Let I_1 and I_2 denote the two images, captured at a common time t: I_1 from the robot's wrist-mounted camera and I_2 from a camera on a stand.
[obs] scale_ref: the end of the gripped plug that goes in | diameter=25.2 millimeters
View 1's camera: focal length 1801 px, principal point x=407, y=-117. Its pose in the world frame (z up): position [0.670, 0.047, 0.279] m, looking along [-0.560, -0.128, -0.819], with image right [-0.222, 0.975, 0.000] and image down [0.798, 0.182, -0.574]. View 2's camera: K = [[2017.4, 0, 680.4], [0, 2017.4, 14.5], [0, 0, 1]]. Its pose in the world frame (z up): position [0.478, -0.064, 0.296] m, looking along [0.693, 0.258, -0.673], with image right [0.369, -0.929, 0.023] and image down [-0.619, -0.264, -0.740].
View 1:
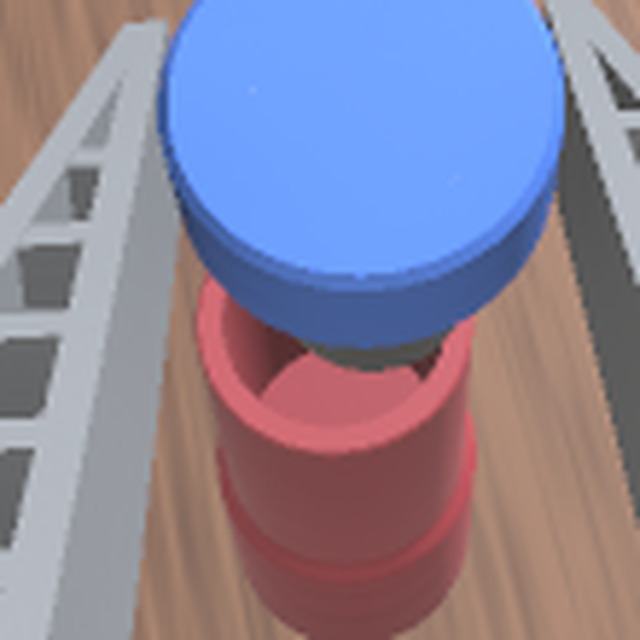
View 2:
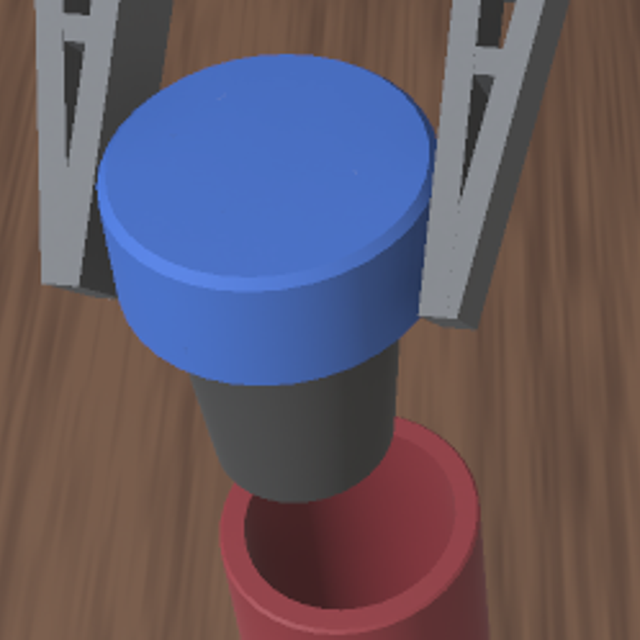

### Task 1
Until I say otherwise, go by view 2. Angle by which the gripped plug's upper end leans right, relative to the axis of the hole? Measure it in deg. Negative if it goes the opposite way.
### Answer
+1

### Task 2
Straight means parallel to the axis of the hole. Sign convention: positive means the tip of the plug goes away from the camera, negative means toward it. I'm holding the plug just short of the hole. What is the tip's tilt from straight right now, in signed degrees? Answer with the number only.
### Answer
-2

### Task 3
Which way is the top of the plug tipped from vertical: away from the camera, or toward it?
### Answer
away

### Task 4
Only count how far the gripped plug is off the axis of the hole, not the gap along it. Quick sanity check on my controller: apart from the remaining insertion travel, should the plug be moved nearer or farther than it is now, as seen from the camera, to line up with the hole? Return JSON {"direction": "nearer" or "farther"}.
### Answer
{"direction": "nearer"}

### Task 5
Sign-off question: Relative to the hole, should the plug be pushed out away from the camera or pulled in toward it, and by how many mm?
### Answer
In toward the camera, 3 mm

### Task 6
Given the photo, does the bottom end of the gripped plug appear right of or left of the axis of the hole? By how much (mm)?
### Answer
left, 4 mm
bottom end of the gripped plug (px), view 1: x=372, y=274
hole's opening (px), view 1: x=334, y=315
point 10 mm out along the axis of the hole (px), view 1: x=331, y=280
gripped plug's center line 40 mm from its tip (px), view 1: x=362, y=112
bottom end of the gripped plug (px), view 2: x=304, y=429
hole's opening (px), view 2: x=350, y=516
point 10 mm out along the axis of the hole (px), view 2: x=343, y=468
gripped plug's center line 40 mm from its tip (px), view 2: x=273, y=189
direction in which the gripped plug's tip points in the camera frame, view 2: [-0.04, 0.77, 0.64]
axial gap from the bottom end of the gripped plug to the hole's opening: 15 mm
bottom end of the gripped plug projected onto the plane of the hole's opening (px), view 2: x=317, y=501
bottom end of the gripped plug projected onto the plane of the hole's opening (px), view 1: x=374, y=326
